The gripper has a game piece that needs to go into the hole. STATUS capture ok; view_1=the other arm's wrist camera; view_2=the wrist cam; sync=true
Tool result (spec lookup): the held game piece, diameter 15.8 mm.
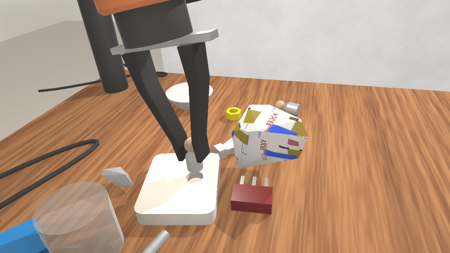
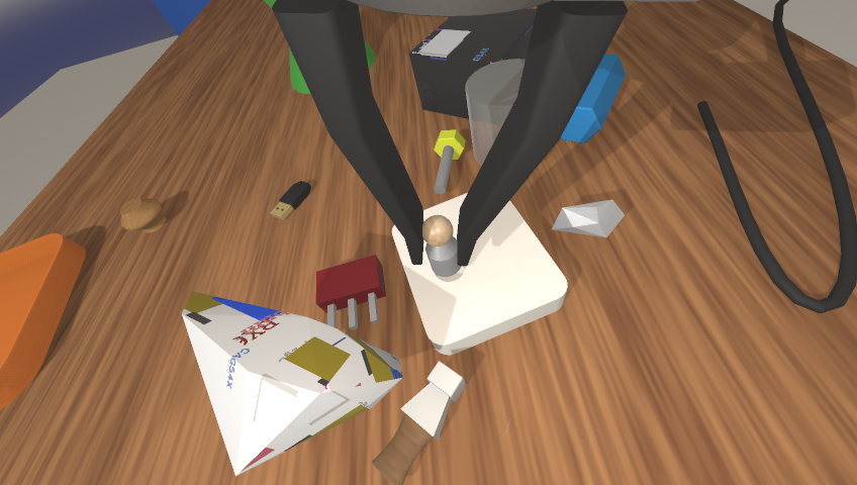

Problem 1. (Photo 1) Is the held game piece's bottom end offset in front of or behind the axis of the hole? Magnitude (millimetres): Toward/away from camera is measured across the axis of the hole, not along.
2.6 mm behind
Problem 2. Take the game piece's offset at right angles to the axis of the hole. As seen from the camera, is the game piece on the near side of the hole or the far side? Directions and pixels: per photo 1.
far
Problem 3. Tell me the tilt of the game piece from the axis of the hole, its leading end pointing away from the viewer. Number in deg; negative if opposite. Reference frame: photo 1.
-1
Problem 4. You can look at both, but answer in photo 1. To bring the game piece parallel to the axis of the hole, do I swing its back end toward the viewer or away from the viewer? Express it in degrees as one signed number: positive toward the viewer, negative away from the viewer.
1
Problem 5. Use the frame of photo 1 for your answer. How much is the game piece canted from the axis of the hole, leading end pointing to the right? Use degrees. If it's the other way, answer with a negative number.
1
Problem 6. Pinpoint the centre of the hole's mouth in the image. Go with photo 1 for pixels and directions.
(194, 176)
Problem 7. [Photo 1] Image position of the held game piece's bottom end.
(195, 167)
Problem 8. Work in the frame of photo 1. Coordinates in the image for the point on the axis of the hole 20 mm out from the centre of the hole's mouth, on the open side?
(192, 161)
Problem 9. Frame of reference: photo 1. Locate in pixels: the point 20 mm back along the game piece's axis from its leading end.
(192, 151)
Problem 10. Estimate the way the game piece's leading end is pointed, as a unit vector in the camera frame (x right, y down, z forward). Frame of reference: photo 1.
[0.07, 0.85, 0.53]
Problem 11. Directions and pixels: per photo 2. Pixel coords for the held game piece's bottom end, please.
(446, 263)
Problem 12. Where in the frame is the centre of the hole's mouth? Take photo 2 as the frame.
(449, 267)
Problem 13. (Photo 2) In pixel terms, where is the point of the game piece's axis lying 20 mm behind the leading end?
(440, 241)
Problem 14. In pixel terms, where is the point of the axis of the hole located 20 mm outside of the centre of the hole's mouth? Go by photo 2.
(443, 246)
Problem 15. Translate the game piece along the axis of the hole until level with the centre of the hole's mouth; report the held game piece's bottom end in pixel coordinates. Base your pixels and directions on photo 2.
(449, 273)
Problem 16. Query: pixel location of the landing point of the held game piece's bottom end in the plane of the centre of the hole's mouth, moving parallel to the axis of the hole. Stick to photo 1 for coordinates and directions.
(196, 174)
